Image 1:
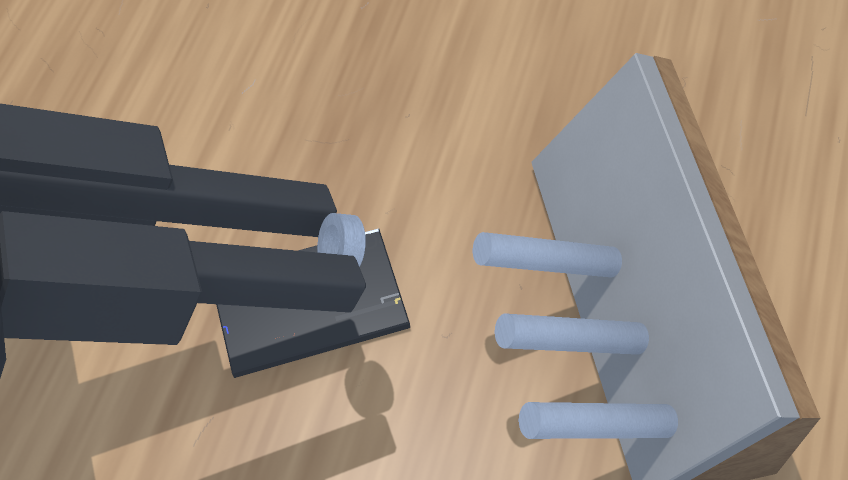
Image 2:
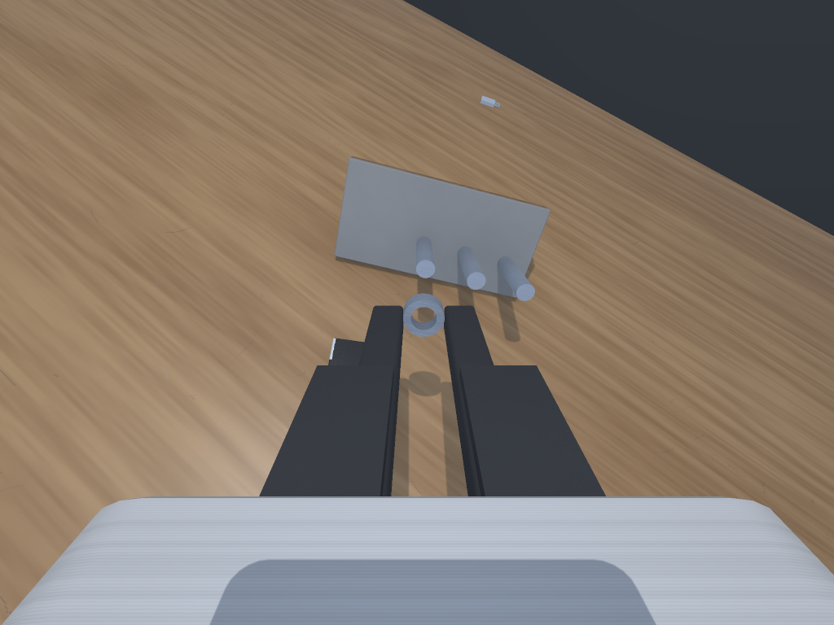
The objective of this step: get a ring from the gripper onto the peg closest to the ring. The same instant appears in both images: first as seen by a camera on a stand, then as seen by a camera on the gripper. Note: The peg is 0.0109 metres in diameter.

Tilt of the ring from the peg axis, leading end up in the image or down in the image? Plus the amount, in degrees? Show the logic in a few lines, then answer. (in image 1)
Leading end at (351, 244)
10 mm back along its center line: (322, 242)
If it were straight, that would be at (322, 242)
The difference has a component of 0.4 px down in the image
At about 3.28 px/mm, that's 0.4 / 3.28 = 0.1 mm
Its rear end leans asin(0.1 / 10) = 1° that way, so its leading end points up in the image
So: 1° up
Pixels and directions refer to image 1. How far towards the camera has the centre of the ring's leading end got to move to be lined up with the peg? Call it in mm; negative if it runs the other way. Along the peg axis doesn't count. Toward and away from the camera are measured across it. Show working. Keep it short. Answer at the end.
Image 1: leading end at (351, 244), peg at (481, 248)
Image 2: leading end at (423, 311), peg at (425, 269)
Let g be the gap along the axis, d the offset away from image 1's camera, and s the offset downward in image 1
s ≈ 2.9 mm
In image 1 it looks 40.1 mm out along the axis: 0.83 g + 0.56 d = 40.1
In image 2 it looks -2.3 mm across the axis (right is positive): -0.79 d + 0.61 s = -2.3
Solving: g = 44.8 mm, d = 5.2 mm
So: 5.2
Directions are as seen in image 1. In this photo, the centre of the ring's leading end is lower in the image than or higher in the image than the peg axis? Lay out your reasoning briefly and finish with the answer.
Leading end at (351, 244), peg at (481, 248)
Gap along the axis ≈ 45.0 mm
Pushed straight on, it lands at (472, 256)
Its miss has a component of 8.9 px down in the image
Scale that way ≈ 3.04 px/mm
Offset = 8.9 / 3.04 = 2.9 mm
So: lower
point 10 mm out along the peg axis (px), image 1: (456, 246)
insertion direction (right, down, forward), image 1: [0.85, 0.09, 0.52]
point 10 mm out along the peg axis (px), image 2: (425, 275)
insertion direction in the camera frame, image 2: [0.00, -0.43, 0.90]
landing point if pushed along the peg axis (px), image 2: (422, 278)
